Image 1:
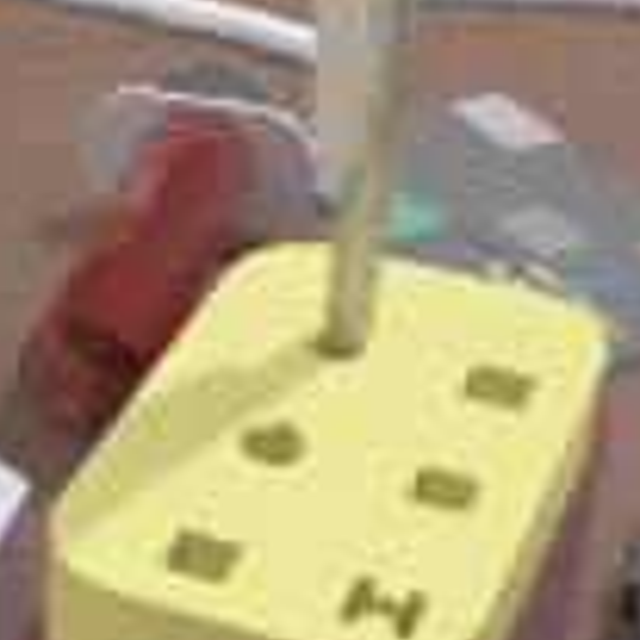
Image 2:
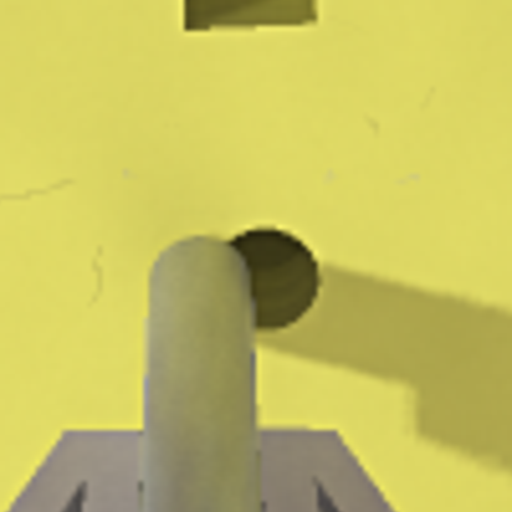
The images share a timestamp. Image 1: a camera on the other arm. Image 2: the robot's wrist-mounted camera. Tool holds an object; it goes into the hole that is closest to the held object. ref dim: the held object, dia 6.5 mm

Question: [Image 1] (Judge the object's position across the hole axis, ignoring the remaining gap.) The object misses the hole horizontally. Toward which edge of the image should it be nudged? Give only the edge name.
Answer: left
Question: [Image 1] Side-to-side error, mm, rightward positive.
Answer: 1.1 mm
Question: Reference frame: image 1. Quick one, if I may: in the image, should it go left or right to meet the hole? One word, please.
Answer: left
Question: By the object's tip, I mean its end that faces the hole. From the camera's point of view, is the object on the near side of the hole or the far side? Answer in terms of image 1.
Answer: The far side.
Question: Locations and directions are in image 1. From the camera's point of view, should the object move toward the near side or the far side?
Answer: Toward the near side.
